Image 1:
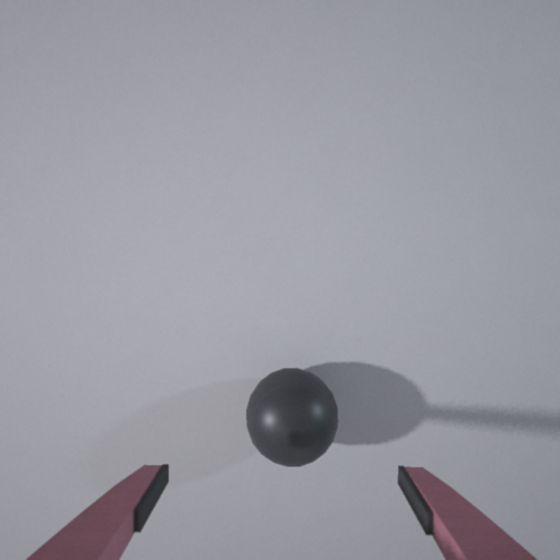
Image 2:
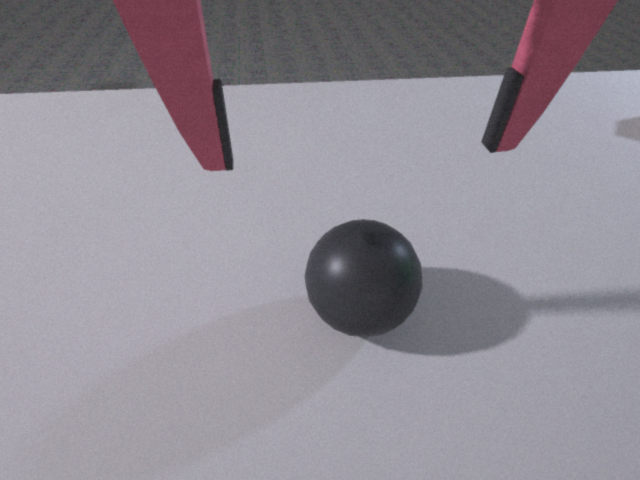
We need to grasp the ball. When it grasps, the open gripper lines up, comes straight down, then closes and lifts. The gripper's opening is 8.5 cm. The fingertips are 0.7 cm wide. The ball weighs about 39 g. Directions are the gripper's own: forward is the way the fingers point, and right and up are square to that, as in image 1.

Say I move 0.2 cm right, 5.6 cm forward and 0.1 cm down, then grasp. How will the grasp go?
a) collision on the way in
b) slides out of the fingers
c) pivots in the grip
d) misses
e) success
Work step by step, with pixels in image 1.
Open fingertips: (208, 414) and (366, 415)
Their height above the table: 2.8 cm
Way in: clear.
The fingers overlap it by 2.2 cm from their tips.
Width at the pads: 4.8 cm
Once gripped, the pads press on it about 10° from head-on.
Weight: about 39 g
Center of mass: (291, 415), 0.1 cm horizontally from the middle of where it's gripped
The pads can hold that.
Answer: e

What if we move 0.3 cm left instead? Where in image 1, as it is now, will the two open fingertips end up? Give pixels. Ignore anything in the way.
(161, 472) and (389, 474)
